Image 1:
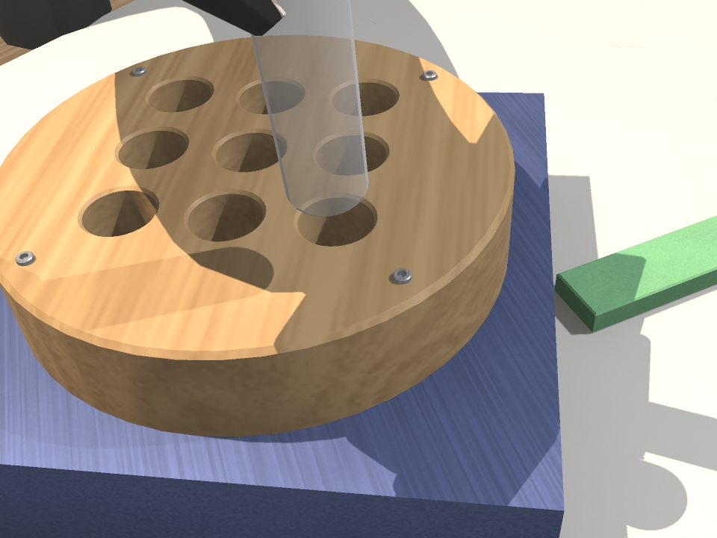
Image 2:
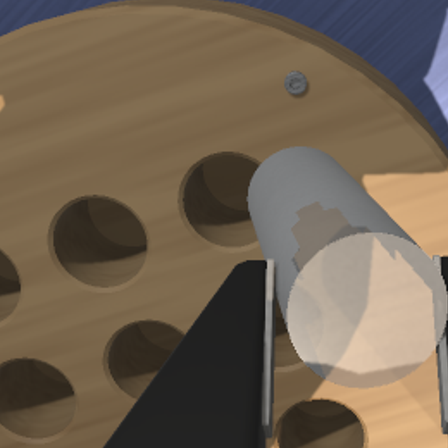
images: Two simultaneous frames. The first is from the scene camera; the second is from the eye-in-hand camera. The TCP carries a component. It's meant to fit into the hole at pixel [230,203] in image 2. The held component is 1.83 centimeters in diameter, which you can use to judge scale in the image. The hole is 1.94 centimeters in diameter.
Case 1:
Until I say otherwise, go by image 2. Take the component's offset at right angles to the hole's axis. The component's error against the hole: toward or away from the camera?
Toward

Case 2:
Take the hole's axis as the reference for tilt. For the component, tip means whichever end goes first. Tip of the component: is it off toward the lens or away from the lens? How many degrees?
Away from the lens, 6.5°

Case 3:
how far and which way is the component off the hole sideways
11.9 mm right

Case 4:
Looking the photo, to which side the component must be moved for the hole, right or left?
Left

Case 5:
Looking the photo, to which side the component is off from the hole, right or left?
Right

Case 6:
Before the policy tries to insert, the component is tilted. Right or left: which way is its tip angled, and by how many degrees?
Left, 8.3 degrees

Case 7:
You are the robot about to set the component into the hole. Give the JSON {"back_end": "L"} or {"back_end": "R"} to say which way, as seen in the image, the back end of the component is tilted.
{"back_end": "R"}
